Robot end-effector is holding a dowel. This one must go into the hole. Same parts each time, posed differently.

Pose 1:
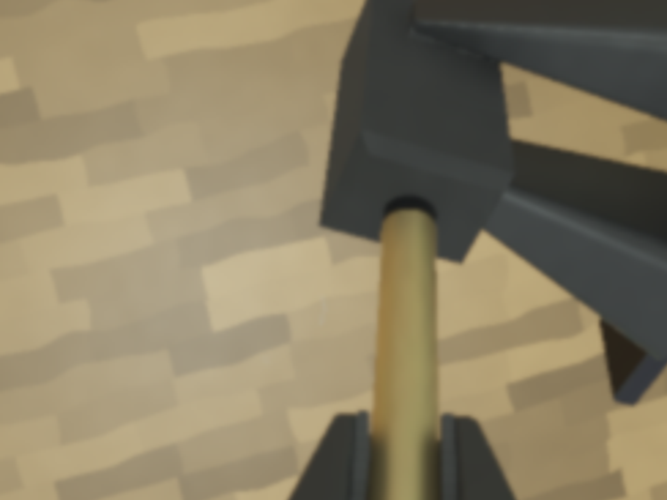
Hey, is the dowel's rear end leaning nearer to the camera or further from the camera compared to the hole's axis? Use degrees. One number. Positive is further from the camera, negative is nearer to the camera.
0
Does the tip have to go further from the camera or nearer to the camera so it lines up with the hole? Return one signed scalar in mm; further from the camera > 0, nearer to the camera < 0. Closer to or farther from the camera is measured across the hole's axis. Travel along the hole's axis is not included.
0.0
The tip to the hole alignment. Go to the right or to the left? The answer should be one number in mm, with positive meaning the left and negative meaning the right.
0.0

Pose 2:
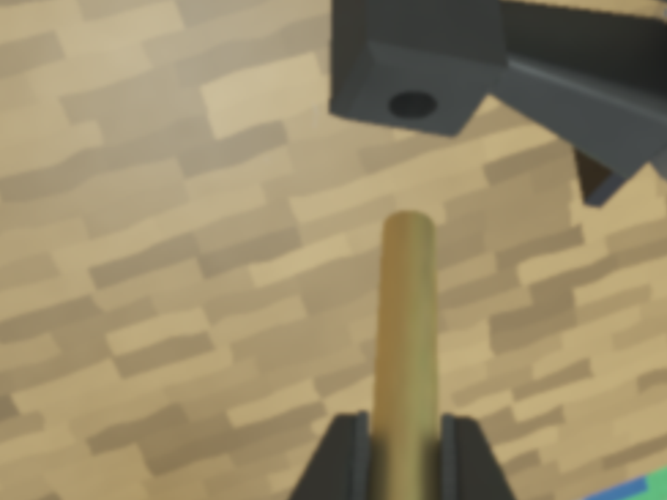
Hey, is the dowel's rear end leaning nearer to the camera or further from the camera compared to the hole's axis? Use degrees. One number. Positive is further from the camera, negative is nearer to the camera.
-17
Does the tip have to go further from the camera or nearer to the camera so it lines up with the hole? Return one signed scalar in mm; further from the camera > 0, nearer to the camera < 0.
+1.0
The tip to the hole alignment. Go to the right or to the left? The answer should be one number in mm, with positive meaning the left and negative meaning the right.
-1.5

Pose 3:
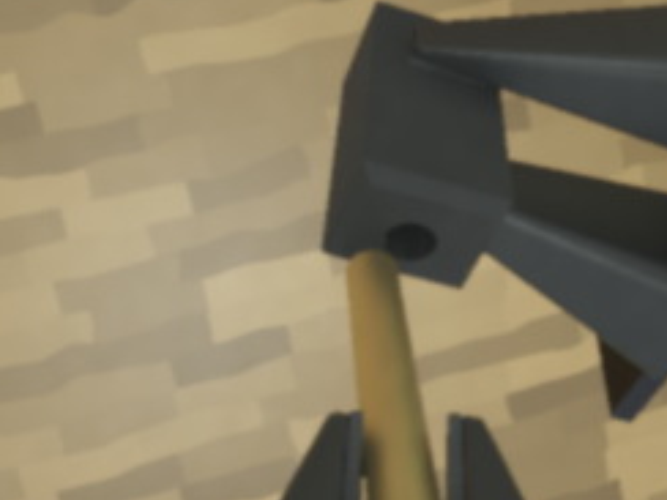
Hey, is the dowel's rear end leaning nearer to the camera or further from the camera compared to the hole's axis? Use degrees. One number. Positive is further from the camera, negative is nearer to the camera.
-14
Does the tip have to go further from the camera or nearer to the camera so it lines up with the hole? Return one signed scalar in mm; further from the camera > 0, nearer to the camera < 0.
-2.8
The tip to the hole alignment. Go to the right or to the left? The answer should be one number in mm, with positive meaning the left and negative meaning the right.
-5.9

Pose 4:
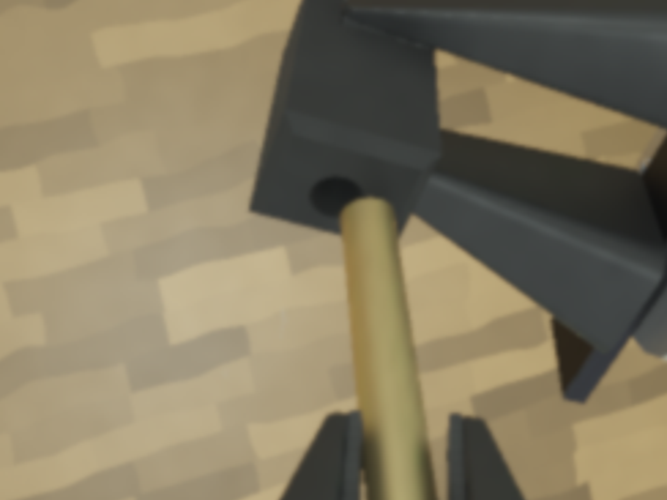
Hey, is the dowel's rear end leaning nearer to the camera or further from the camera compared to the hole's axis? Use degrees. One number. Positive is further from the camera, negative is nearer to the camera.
+6
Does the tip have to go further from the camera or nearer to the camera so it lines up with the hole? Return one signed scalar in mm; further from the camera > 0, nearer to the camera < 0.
+0.4
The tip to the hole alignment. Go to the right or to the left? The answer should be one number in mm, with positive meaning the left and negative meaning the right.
+4.9

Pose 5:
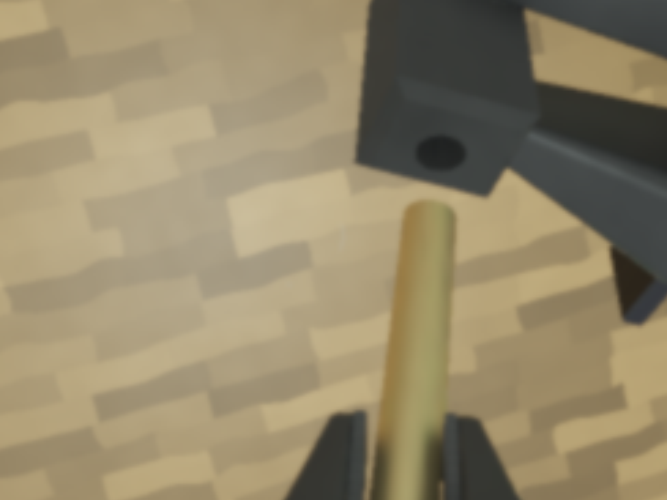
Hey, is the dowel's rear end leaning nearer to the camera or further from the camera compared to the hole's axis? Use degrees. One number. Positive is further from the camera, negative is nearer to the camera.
0
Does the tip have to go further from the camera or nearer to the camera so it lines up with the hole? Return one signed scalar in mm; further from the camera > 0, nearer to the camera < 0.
+2.2
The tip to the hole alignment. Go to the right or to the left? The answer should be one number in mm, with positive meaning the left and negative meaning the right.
-1.8
